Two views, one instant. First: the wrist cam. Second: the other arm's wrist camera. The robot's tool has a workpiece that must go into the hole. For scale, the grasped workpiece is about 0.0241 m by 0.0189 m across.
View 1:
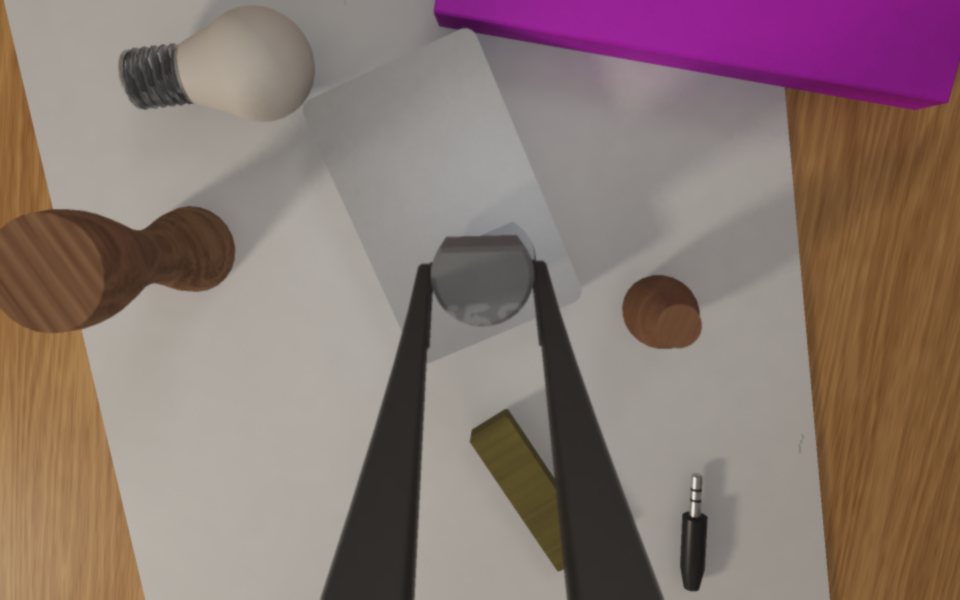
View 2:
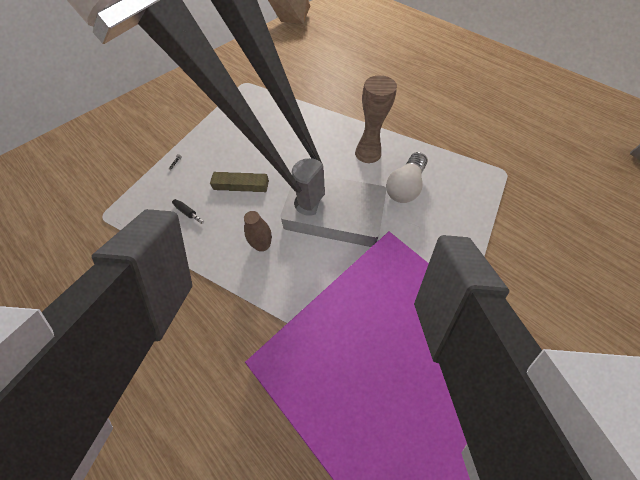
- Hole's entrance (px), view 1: (490, 261)
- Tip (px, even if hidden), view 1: (482, 259)
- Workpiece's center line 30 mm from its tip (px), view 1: (482, 272)
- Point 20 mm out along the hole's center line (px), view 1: (487, 268)
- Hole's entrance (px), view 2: (309, 202)
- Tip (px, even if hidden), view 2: (311, 199)
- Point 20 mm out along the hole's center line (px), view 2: (308, 187)
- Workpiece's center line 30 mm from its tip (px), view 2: (308, 175)
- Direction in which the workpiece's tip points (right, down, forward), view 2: [0.05, 0.46, 0.88]
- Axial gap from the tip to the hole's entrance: 3 mm
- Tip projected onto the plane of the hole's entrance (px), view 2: (311, 201)
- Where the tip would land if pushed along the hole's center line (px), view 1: (482, 259)

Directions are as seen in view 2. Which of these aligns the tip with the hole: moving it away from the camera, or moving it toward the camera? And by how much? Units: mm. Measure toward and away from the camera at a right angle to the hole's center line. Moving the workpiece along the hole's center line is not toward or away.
Toward, 1 mm

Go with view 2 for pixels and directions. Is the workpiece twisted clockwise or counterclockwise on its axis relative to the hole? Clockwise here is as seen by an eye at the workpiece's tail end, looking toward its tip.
Clockwise

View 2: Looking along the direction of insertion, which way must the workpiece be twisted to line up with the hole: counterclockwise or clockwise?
counterclockwise

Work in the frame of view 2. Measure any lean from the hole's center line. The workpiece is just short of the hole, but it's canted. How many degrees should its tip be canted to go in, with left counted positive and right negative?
+2.4°

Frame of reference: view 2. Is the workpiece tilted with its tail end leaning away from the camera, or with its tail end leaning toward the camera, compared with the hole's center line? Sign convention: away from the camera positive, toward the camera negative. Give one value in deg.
-1.0
